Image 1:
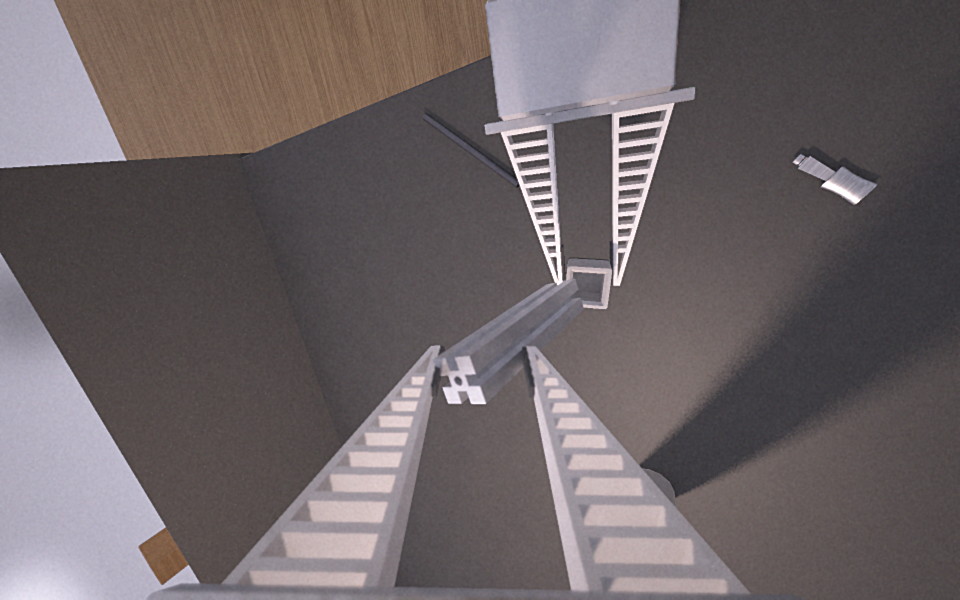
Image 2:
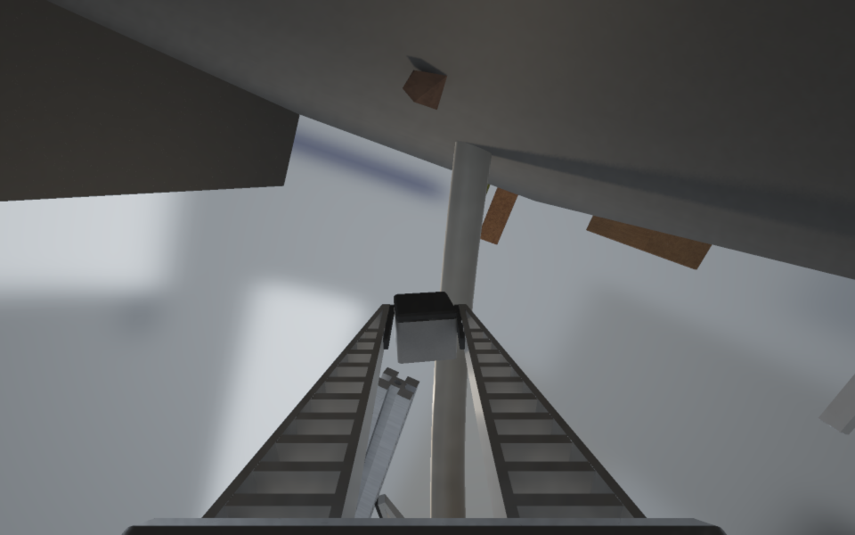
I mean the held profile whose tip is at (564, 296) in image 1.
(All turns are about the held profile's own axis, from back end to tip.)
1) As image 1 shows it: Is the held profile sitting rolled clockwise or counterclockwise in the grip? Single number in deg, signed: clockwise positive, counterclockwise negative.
-22
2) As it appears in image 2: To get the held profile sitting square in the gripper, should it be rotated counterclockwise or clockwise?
counterclockwise
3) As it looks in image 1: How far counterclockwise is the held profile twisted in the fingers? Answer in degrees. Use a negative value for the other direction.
+22
